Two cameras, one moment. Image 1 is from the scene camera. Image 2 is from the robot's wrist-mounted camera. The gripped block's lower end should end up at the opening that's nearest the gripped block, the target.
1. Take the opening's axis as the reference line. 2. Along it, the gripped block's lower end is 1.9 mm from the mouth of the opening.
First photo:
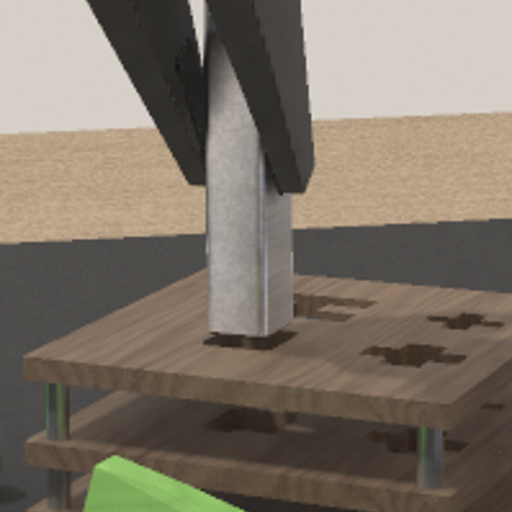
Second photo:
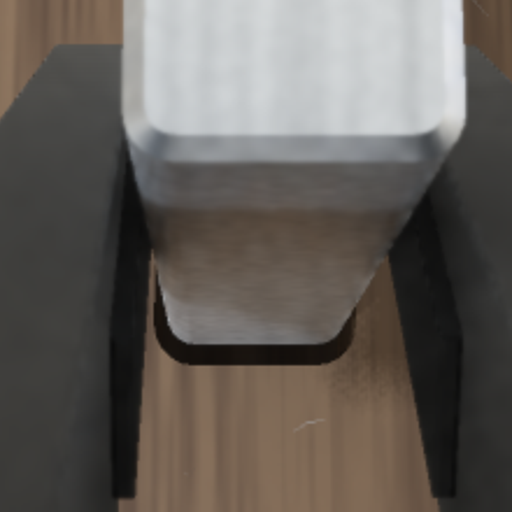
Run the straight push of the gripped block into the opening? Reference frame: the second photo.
Yes. It's lined up and straight, so slide it straight in.
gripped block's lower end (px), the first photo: [250, 329]
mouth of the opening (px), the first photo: [250, 338]
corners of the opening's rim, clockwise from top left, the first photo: [197, 344], [233, 325], [302, 332], [268, 351]
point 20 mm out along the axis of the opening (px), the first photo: [249, 247]
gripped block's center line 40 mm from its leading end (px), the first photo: [248, 146]
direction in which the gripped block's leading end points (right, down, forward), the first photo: [0.03, 1.00, 0.05]
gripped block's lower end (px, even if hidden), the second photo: [255, 220]
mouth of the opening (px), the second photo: [254, 228]
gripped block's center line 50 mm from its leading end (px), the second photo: [272, 79]
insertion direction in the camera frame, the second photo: [-0.01, 0.28, 0.96]
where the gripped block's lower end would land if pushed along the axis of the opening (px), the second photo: [254, 224]
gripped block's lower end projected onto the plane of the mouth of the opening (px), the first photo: [250, 337]
